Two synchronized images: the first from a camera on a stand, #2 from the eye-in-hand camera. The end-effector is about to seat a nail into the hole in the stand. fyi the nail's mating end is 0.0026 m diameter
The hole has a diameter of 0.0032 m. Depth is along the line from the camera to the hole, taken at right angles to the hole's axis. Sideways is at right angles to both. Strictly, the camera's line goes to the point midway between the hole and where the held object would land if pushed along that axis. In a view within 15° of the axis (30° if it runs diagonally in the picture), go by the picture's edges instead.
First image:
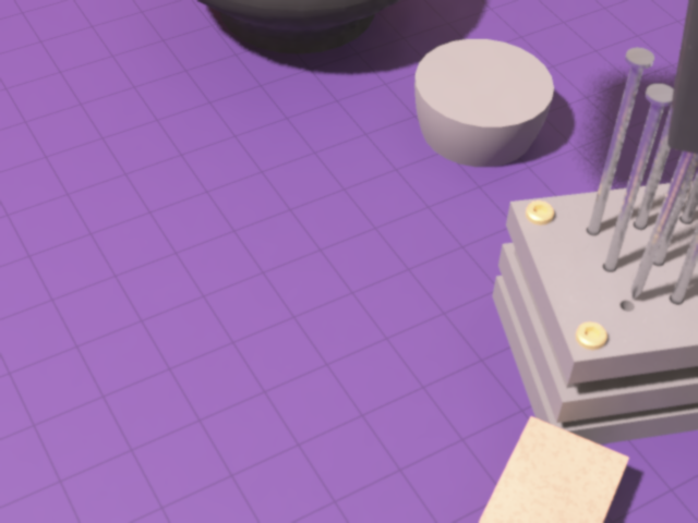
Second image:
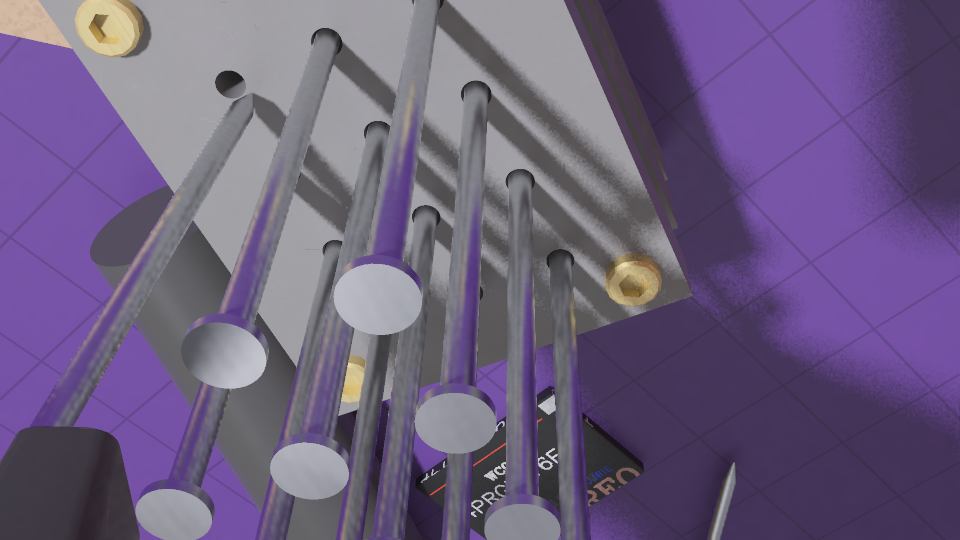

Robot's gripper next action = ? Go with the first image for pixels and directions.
Tilt the nail's rear end 5.0° further from the camera, pivoting on its tip. Move the nail 1 mm to the left and 2 mm nearer to the camera. Then slide it straight in.
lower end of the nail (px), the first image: x=632, y=299
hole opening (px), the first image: x=627, y=305
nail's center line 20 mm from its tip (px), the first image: x=654, y=244
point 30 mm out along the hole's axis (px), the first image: x=658, y=210
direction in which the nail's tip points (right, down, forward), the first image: [-0.03, 0.60, 0.80]
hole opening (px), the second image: x=230, y=84
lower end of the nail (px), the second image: x=251, y=94
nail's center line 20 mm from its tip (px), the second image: x=191, y=194
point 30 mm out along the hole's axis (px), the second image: x=158, y=241
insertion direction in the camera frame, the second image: [0.03, -0.57, 0.82]
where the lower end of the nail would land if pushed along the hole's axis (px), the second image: x=251, y=93
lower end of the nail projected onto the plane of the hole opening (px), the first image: x=632, y=299
